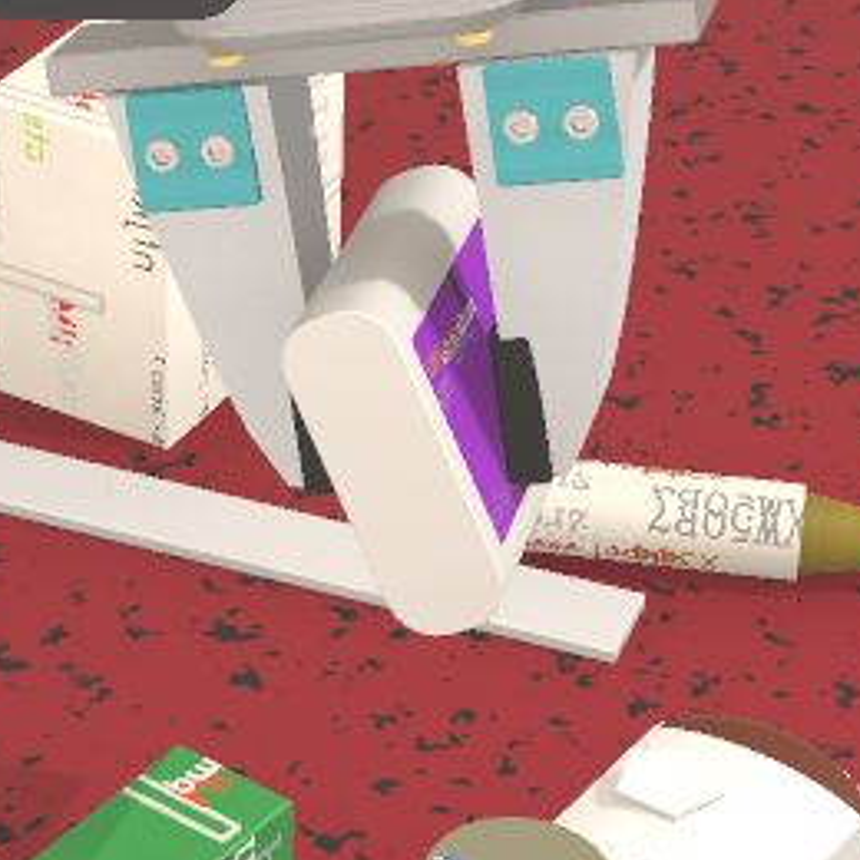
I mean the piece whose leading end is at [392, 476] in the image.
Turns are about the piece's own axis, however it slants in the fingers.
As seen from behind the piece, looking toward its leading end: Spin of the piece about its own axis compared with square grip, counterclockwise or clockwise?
Clockwise
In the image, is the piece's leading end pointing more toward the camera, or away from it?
Toward
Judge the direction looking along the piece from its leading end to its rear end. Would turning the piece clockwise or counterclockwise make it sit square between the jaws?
Clockwise
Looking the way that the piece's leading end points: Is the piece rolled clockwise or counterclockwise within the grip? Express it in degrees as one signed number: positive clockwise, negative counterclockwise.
15
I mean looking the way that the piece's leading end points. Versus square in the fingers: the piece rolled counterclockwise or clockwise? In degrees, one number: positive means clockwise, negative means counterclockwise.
15
